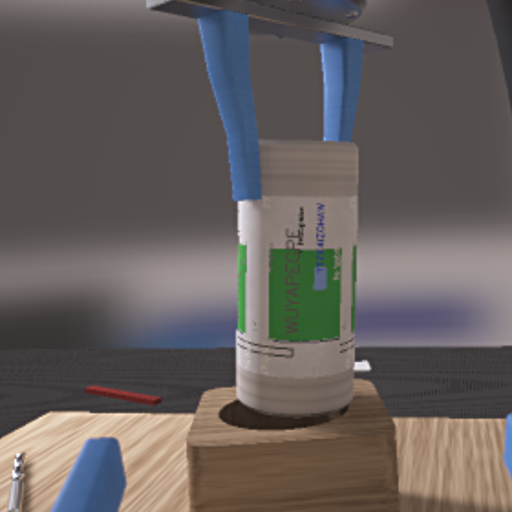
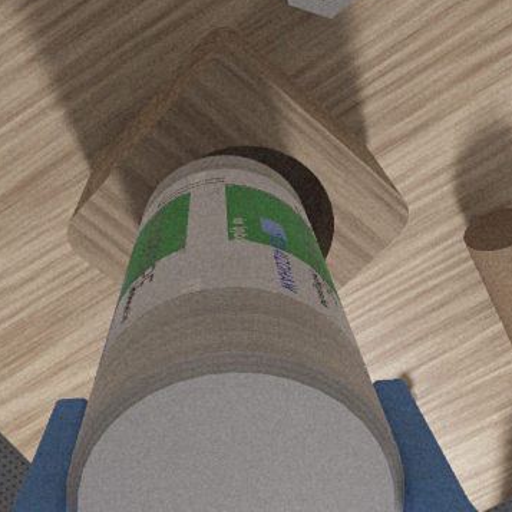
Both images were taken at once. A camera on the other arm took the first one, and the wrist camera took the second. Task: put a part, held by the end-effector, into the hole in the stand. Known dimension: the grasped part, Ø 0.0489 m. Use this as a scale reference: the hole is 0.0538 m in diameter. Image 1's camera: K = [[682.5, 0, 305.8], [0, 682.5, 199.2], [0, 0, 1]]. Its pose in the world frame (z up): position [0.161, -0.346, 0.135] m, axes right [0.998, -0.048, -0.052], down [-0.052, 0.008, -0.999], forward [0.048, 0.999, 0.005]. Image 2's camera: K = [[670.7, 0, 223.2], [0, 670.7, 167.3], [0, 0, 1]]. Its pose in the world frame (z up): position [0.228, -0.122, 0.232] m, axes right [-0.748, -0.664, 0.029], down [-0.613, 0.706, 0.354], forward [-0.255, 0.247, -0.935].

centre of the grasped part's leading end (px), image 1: (295, 397)
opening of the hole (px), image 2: (245, 230)
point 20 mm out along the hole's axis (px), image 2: (249, 262)
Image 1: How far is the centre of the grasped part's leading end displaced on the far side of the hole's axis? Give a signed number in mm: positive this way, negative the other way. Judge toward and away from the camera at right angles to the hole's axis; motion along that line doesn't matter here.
4
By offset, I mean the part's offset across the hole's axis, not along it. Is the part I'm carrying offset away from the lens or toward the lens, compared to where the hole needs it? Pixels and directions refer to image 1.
It's offset away from the lens.
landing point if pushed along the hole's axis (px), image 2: (224, 229)
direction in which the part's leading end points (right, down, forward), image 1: [-0.02, 1.00, 0.05]
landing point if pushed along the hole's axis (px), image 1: (295, 405)
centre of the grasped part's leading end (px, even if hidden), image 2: (224, 233)
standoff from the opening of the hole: 3 mm
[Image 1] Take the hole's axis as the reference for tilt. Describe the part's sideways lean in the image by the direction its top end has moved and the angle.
Right, 4°
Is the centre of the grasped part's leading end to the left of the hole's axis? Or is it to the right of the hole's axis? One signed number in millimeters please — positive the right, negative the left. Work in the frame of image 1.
5
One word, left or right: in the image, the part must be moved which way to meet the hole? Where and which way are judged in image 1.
left
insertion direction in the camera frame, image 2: [-0.03, -0.35, 0.93]
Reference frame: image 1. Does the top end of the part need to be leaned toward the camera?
No
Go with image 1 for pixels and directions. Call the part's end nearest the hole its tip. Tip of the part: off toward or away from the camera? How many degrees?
Away, 3°
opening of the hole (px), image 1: (283, 408)
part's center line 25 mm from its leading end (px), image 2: (225, 269)
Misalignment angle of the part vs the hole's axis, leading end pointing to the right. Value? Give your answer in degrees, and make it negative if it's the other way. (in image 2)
0
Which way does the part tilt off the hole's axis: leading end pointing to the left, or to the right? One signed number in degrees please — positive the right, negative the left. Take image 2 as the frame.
0
